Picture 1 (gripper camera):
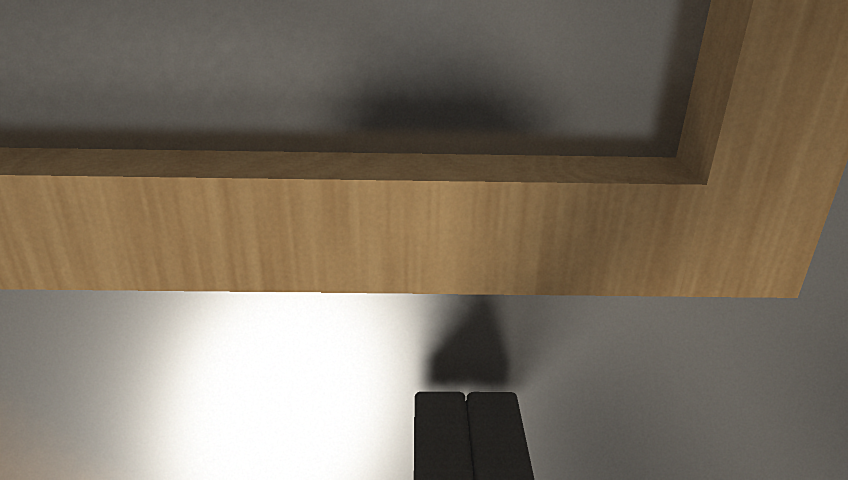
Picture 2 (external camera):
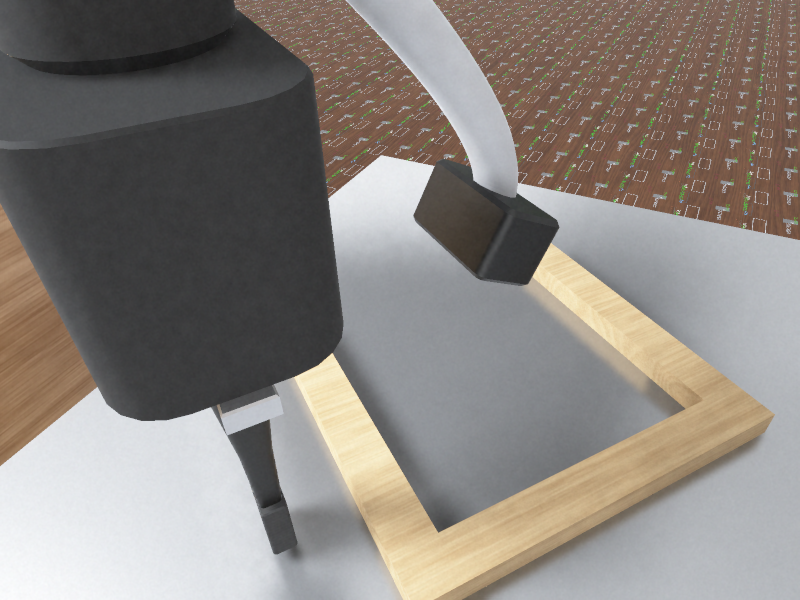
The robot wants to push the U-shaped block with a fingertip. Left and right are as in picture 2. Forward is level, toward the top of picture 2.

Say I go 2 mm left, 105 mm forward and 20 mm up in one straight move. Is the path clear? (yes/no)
yes
